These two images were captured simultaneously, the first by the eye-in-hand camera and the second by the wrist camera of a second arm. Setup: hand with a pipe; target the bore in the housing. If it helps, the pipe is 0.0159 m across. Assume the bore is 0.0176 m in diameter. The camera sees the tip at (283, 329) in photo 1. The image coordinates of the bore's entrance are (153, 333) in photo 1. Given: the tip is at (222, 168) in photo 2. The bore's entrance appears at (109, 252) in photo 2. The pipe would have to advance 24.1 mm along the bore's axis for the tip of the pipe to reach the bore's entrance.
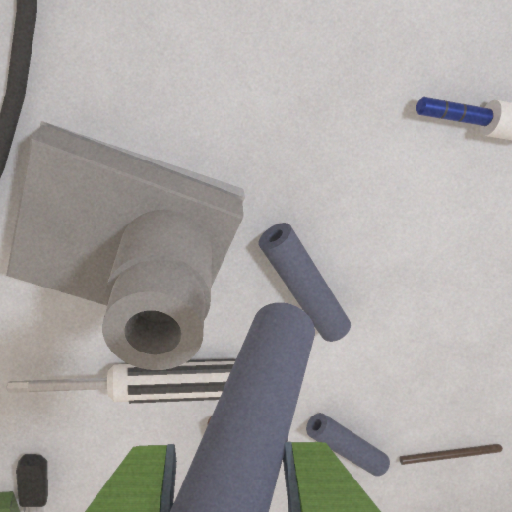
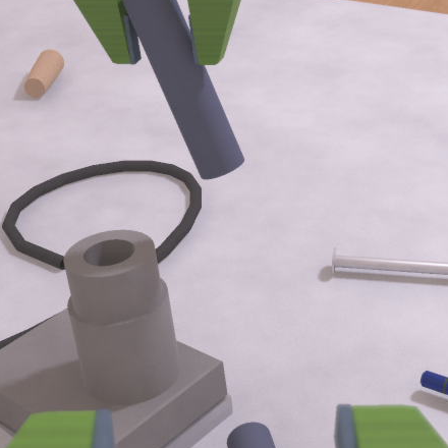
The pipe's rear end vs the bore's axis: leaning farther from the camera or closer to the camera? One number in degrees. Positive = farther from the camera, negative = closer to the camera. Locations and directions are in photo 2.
9
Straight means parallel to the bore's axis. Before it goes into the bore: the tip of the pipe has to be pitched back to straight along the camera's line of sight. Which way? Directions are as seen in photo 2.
Away from the lens
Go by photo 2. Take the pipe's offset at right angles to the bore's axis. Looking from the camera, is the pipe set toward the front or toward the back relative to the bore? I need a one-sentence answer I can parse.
It is set toward the back.
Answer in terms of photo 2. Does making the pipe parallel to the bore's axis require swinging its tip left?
Yes
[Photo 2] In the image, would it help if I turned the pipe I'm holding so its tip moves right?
No
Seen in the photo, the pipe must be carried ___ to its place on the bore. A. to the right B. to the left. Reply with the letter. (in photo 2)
B
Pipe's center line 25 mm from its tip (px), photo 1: (260, 396)
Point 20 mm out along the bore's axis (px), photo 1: (145, 378)
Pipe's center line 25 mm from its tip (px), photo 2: (193, 101)
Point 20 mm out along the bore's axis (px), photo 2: (99, 200)
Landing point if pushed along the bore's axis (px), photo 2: (230, 230)
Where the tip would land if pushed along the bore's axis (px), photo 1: (275, 277)
